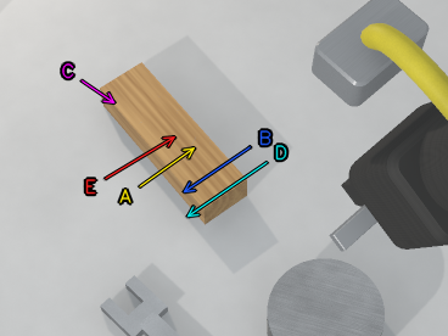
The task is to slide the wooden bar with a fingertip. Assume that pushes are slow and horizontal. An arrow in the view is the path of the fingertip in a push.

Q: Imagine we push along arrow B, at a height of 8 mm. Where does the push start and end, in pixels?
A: From (250, 147) to (184, 191)

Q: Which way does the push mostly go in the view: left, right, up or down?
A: left

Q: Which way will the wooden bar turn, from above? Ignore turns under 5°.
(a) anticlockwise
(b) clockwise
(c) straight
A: b
